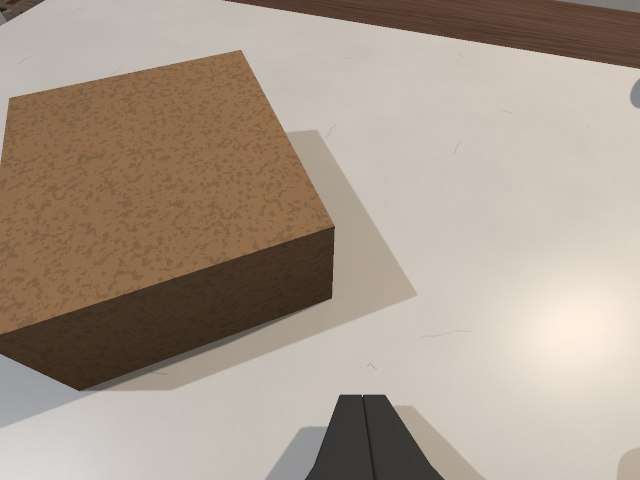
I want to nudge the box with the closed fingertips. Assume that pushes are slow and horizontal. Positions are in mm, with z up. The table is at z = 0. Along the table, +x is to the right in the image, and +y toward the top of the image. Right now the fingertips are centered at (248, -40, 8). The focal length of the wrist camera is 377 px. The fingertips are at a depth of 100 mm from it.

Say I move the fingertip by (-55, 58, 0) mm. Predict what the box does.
It slides along with almost no turn.

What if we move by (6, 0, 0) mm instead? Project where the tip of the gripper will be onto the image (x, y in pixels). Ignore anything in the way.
(383, 412)

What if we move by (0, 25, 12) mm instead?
(359, 307)
